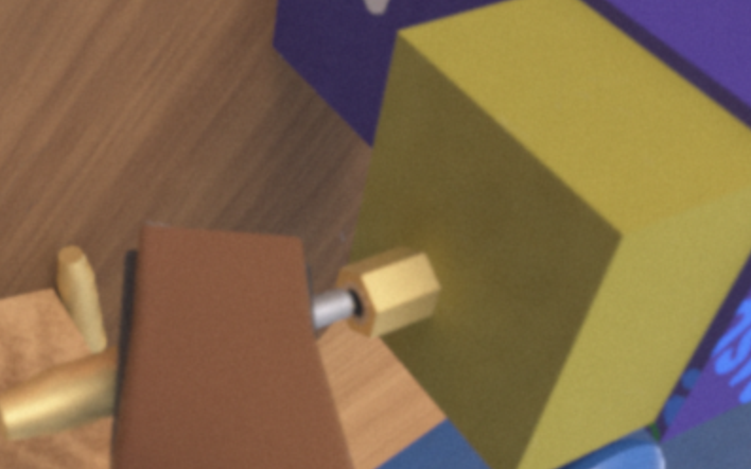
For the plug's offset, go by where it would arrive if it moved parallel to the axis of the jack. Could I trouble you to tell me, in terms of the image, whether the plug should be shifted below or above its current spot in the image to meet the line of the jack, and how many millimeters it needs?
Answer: Below, 0.6 mm
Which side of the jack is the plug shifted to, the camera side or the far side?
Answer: The camera side, 6.2 mm.
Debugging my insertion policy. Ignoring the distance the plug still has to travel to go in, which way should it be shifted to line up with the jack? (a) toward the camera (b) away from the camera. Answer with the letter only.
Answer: b
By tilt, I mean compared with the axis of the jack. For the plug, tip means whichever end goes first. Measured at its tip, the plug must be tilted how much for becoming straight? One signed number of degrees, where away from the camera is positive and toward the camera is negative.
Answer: -2°
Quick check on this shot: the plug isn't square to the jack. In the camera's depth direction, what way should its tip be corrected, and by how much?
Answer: Toward the camera, 2°
